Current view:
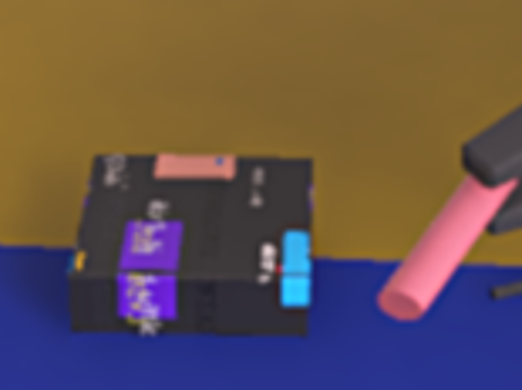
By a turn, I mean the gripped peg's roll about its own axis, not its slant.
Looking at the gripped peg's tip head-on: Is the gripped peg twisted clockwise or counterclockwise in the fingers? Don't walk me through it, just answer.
Counterclockwise
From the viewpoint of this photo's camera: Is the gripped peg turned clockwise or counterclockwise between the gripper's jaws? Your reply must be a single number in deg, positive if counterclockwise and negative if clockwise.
+10
